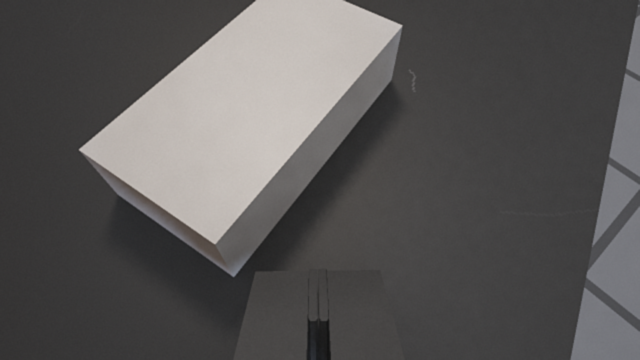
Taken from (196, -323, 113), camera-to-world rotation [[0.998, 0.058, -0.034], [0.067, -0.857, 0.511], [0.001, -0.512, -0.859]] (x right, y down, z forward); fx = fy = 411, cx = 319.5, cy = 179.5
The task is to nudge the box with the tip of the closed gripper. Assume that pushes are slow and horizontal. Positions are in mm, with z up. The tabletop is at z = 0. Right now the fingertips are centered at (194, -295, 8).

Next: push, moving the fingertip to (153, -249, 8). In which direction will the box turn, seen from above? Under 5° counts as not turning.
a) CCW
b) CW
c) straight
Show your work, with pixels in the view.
The push goes from (318, 296) to (197, 141).
In the view, it goes mostly up.
The center of mass is at (262, 108). Projected to the push's height, it's at (264, 116).
The push's line passes left of the center of mass.
Pushing up, left of the center of mass, turns it clockwise.
Answer: b
